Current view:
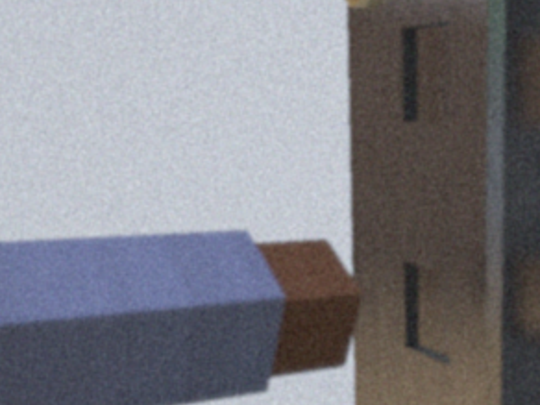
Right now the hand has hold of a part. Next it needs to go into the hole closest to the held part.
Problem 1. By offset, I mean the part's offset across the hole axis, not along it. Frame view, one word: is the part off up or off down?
up

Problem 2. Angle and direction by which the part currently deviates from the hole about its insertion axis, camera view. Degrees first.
28° clockwise
